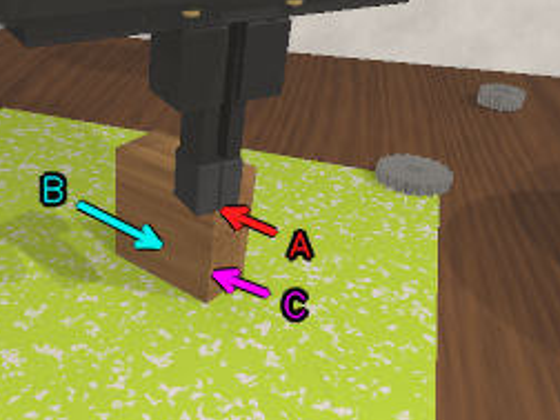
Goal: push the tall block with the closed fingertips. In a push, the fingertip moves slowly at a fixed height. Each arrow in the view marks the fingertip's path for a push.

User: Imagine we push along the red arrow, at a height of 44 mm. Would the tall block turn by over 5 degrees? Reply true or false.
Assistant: false
